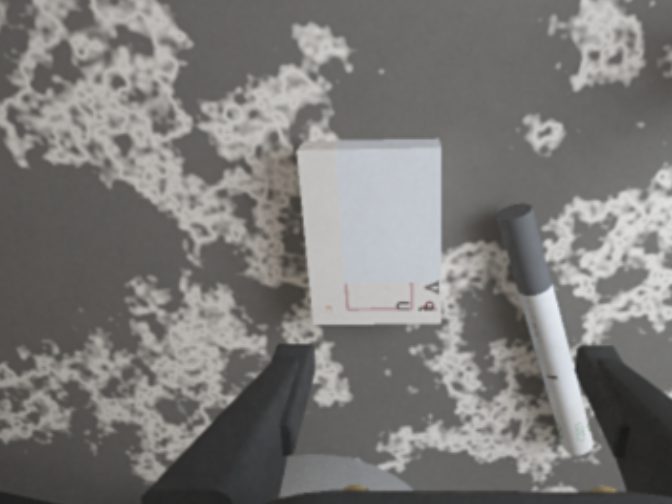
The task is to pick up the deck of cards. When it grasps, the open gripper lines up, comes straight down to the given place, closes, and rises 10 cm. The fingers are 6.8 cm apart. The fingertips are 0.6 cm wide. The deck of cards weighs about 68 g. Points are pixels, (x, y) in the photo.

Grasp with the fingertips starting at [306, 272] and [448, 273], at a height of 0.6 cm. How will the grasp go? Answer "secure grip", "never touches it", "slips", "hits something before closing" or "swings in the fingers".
secure grip
